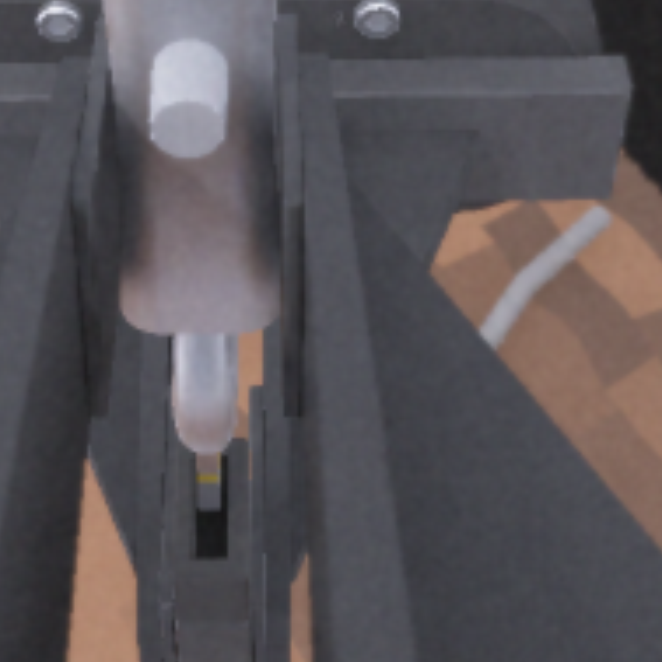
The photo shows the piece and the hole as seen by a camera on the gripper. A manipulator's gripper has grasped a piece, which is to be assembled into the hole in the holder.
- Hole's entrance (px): (210, 503)
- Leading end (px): (210, 468)
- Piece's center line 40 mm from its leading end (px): (194, 74)
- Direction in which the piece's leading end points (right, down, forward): [0.02, 0.80, 0.60]
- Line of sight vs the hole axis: 32°
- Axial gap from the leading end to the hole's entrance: 0.6 mm
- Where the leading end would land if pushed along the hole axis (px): (210, 472)
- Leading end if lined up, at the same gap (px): (210, 499)
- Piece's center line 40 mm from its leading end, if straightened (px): (194, 116)

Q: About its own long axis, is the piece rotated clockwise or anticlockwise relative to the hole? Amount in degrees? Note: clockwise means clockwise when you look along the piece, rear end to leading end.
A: 0°

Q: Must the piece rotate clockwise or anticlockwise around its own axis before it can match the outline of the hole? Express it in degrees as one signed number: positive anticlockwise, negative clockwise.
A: 0

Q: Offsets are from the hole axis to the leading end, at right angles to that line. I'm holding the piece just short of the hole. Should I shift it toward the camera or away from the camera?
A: I should shift it toward the camera.

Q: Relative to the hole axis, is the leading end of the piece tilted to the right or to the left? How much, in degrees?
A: 0°

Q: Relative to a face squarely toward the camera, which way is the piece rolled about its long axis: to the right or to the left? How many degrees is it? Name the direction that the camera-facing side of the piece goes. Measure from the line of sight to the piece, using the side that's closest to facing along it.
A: Left, 3°

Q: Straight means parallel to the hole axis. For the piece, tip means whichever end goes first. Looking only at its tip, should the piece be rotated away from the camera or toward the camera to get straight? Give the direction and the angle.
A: Away from the camera, 6°
